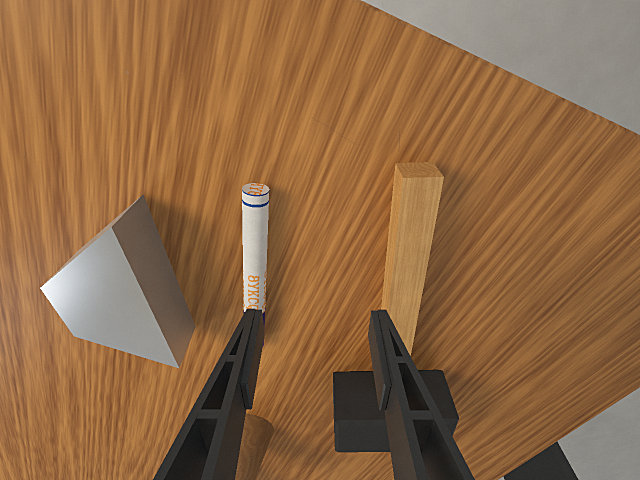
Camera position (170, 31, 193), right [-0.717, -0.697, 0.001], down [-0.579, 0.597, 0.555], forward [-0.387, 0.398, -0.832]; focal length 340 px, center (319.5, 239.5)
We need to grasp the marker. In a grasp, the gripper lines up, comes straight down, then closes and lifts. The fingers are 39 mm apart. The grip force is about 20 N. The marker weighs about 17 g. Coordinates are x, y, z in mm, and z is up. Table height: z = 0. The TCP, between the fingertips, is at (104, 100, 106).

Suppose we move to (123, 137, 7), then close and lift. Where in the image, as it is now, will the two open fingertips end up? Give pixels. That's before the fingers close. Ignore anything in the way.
(224, 218) and (286, 218)

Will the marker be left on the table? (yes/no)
no
